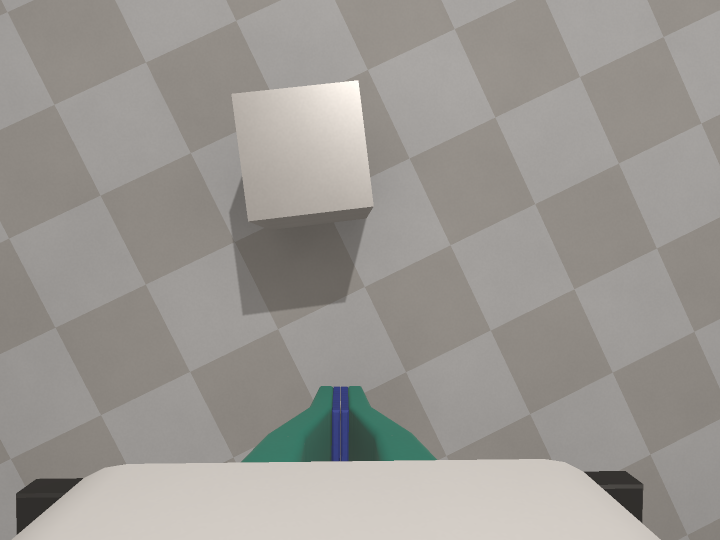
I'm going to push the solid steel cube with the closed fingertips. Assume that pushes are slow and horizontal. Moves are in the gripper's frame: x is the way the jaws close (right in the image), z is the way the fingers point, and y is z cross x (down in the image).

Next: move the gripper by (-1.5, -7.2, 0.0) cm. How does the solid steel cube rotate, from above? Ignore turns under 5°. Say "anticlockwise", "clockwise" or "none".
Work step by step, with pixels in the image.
The push goes from (340, 414) to (296, 199).
In the image, it goes mostly up.
The center of mass is at (308, 164). Projected to the push's height, it's at (309, 168).
The push's line passes left of the center of mass.
Pushing up, left of the center of mass, turns it clockwise.
Answer: clockwise
